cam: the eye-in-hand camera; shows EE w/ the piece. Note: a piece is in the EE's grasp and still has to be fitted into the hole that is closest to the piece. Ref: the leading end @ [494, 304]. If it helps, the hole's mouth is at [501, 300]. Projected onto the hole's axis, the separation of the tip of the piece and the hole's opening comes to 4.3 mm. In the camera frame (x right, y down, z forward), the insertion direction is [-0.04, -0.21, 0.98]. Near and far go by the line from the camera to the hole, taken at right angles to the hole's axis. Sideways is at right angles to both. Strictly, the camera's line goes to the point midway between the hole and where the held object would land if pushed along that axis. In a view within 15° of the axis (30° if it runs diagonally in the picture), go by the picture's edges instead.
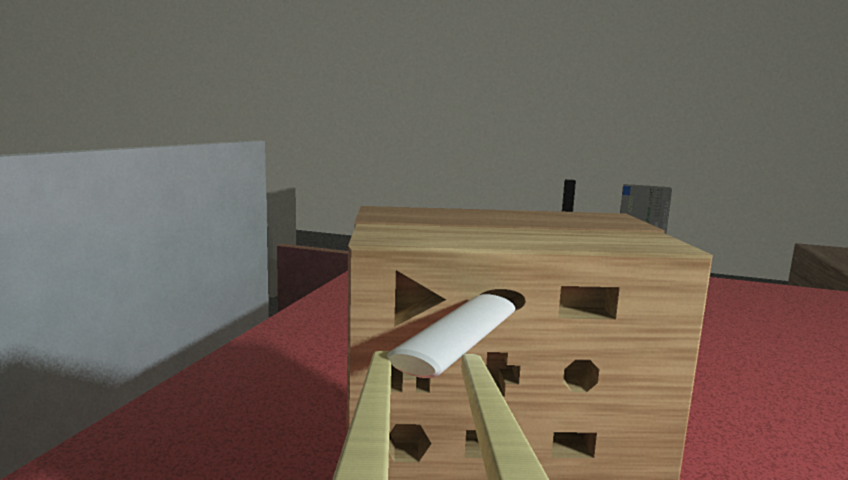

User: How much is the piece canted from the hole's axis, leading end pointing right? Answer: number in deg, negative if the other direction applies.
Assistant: 25
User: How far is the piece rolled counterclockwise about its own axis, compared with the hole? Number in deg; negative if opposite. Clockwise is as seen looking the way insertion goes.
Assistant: -1
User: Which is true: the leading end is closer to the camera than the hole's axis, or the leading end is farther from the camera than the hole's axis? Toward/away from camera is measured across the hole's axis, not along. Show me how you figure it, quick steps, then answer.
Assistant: Leading end at [494, 304], hole at [501, 300]
Gap along the axis ≈ 4.3 mm
Pushed straight in, it lands at [492, 299]
Its miss has a component of 5.3 px closer to the camera
Scale that way ≈ 2.94 px/mm
Offset = 5.3 / 2.94 = 1.8 mm
Final answer: Closer
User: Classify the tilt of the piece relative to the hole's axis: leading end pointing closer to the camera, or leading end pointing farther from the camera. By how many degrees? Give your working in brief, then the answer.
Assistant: Leading end at [494, 304]
50 mm back along its center line: [421, 357]
If it were straight, that would be at [531, 377]
The difference has a component of 54.7 px closer to the camera
At about 4.02 px/mm, that's 54.7 / 4.02 = 13.6 mm
Its rear end leans asin(13.6 / 50) = 16° that way, so its leading end points farther from the camera
Final answer: 16 deg farther
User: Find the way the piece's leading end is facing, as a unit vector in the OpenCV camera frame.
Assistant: [0.46, -0.14, 0.88]
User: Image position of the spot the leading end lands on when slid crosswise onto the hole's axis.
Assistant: [503, 305]
